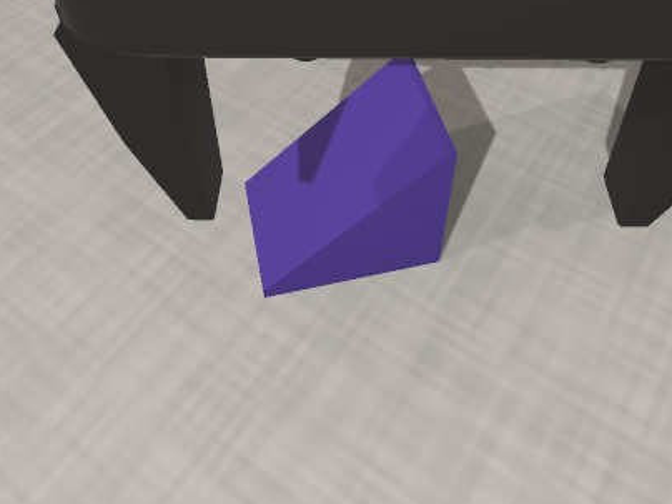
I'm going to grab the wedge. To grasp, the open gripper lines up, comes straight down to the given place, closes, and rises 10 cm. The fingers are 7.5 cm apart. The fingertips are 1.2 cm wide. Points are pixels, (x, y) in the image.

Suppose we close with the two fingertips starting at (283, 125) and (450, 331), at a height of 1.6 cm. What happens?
It's held firmly, and lifts cleanly.
